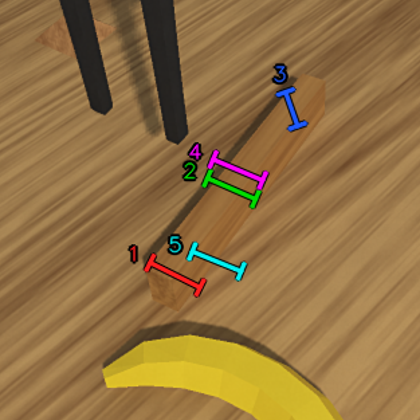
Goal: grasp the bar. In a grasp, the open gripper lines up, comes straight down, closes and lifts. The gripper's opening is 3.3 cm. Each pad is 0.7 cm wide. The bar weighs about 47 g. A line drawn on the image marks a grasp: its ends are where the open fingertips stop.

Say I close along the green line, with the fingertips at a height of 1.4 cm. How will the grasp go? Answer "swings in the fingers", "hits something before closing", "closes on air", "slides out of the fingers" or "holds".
holds
